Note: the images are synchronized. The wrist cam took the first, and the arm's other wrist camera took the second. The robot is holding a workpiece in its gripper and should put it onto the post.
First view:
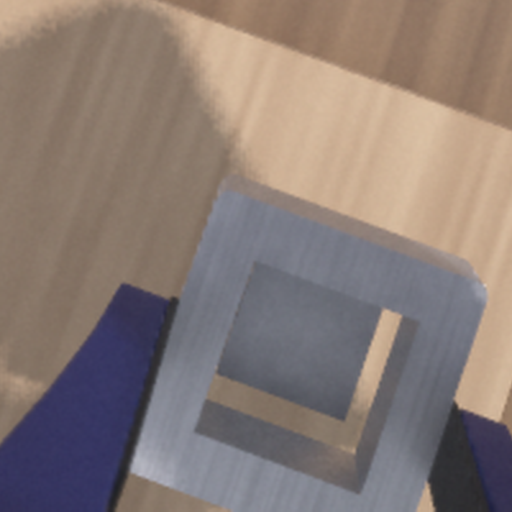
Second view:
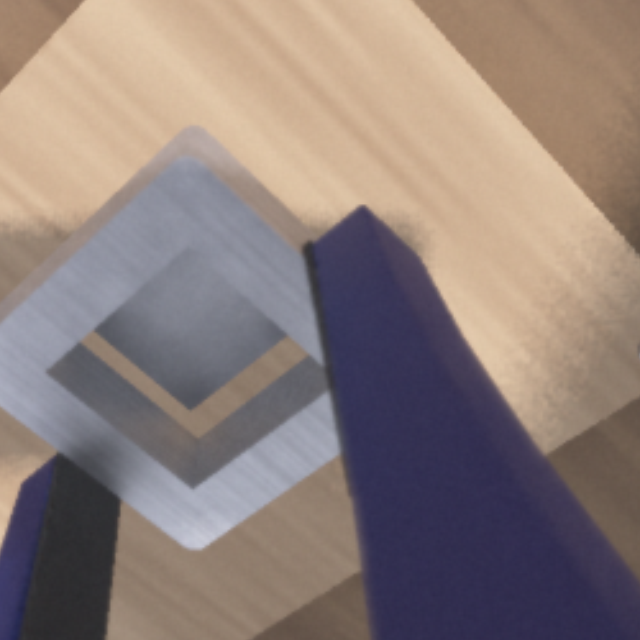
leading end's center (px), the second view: (197, 331)
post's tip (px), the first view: (303, 331)
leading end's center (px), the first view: (305, 345)
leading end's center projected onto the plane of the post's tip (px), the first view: (304, 339)
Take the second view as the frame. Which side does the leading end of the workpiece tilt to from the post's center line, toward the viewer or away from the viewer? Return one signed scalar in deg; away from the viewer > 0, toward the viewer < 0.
0
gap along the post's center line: 1.5 mm
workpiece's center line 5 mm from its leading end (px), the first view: (306, 365)
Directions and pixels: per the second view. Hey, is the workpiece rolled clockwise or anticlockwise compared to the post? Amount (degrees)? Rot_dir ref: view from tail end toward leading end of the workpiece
0 degrees
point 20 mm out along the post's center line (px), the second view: (168, 453)
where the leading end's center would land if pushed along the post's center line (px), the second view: (198, 322)
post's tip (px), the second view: (189, 320)
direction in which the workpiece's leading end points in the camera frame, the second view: [0.06, -0.45, 0.89]
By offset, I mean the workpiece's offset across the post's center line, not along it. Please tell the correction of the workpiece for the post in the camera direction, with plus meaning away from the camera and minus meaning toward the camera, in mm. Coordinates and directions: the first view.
-1.0 mm
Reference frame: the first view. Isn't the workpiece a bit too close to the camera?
No
